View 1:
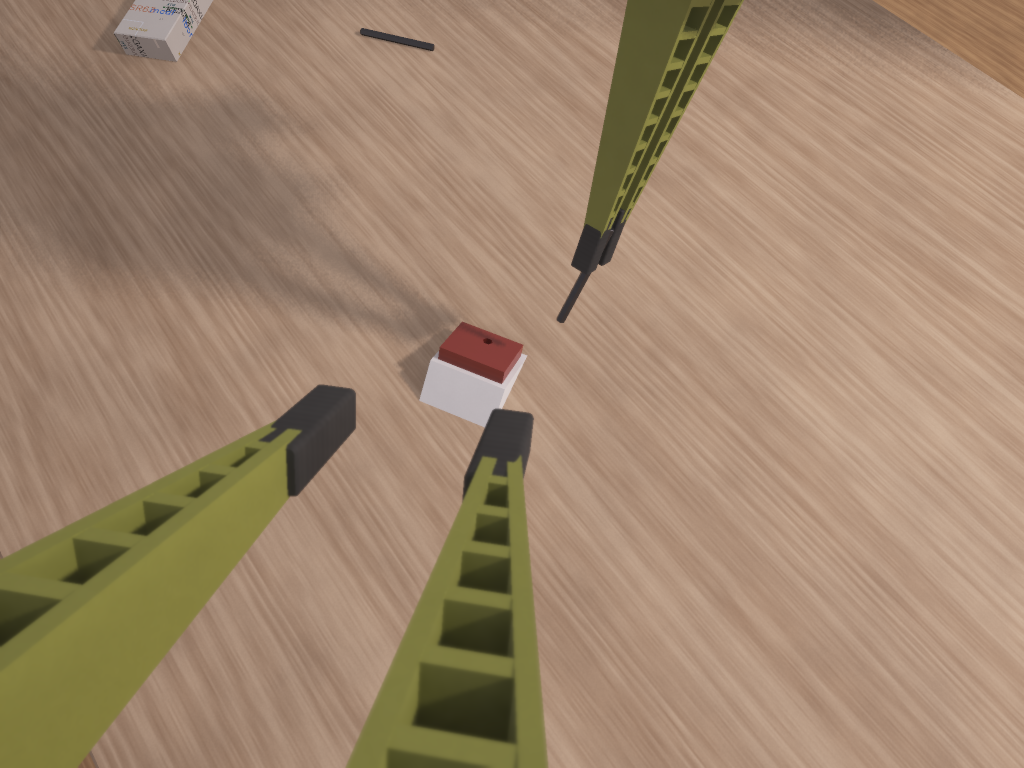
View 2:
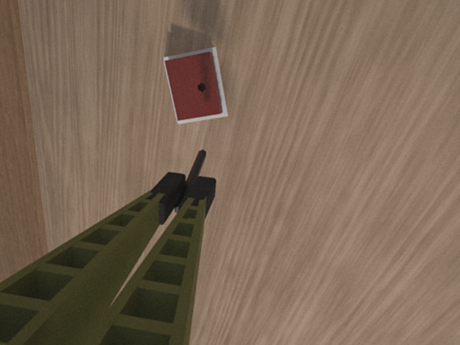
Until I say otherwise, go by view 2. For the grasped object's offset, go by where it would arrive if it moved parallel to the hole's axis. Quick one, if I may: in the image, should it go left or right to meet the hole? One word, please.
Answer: left
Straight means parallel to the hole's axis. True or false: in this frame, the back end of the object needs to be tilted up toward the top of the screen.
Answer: True
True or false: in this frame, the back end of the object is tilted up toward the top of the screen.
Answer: False
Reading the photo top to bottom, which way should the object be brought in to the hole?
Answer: Toward the top
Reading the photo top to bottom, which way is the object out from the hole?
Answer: Toward the bottom
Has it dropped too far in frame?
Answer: Yes
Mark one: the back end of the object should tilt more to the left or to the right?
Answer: left
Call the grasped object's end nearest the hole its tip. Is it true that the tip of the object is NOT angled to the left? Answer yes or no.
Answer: no
